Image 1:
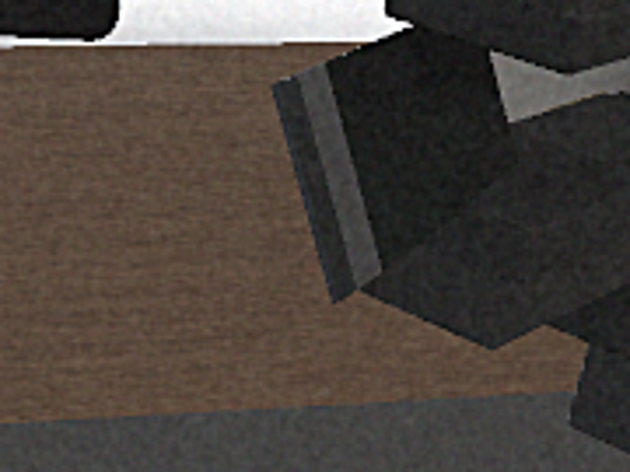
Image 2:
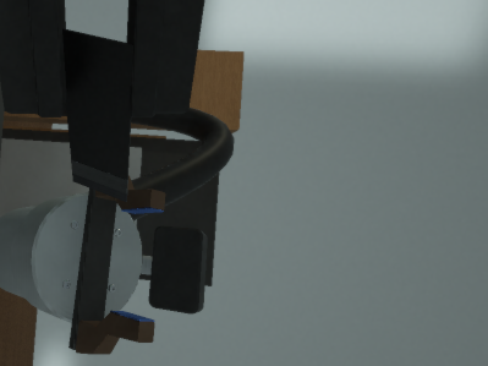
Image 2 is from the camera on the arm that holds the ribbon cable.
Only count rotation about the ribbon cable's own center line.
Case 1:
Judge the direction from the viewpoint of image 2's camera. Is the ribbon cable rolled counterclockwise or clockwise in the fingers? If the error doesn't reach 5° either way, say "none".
Clockwise
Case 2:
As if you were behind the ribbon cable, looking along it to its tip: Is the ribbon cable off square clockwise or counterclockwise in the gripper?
Clockwise
